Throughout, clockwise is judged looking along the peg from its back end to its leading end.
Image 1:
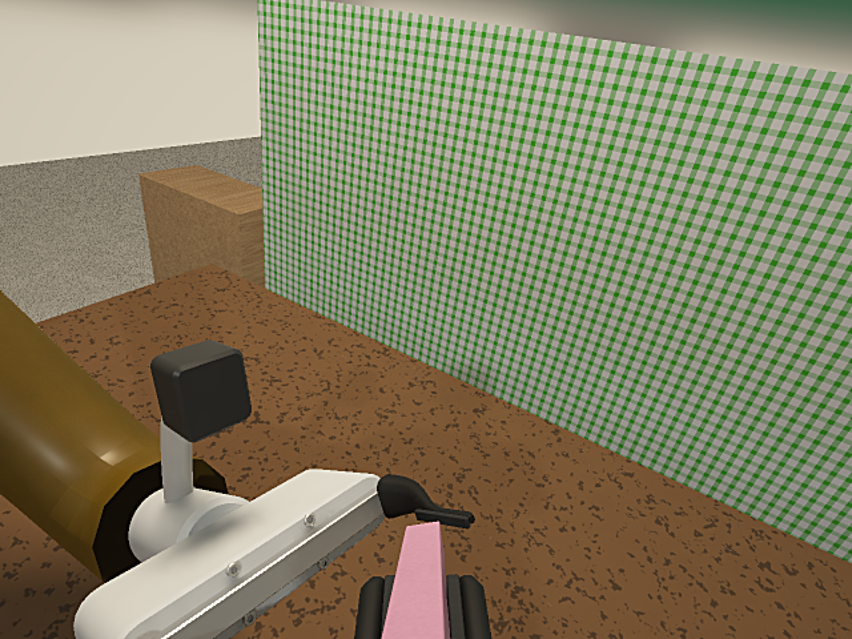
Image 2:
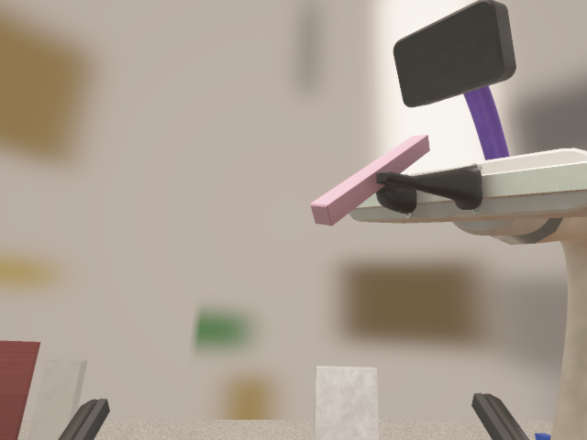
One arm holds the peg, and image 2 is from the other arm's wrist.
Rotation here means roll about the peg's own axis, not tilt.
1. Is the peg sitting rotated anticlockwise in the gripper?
yes
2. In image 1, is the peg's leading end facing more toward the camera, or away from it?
away
